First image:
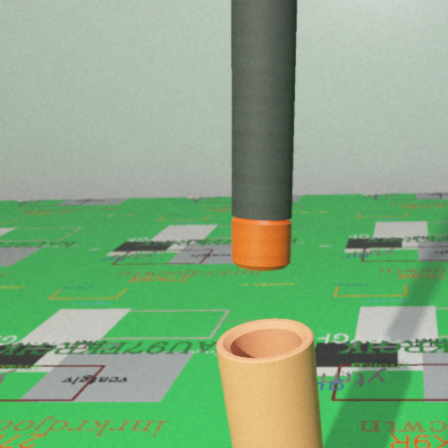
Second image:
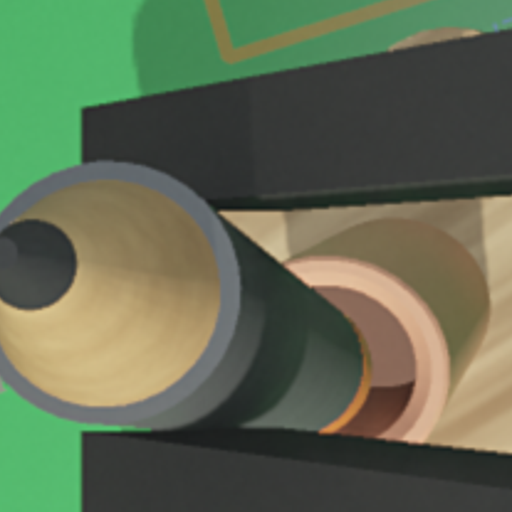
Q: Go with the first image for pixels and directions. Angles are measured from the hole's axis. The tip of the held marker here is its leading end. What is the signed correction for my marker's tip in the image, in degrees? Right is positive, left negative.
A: 7°
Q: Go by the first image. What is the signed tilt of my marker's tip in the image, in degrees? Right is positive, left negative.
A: -7°
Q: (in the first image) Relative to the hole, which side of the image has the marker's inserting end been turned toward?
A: Left
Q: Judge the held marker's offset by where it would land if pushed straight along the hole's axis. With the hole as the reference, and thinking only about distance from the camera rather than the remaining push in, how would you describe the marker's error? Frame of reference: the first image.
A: Further from the camera than the target
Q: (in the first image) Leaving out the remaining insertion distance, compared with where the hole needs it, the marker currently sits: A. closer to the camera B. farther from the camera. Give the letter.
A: B
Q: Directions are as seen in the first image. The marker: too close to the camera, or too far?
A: Too far
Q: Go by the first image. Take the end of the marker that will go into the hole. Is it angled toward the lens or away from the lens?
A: Toward the lens
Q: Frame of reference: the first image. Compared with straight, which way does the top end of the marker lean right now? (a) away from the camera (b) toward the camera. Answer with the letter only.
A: a
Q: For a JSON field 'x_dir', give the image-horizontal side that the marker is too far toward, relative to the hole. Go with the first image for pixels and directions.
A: right
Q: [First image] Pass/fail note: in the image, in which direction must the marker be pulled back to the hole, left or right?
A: Left
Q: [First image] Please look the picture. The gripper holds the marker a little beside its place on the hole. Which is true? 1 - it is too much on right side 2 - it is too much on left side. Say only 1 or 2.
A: 1
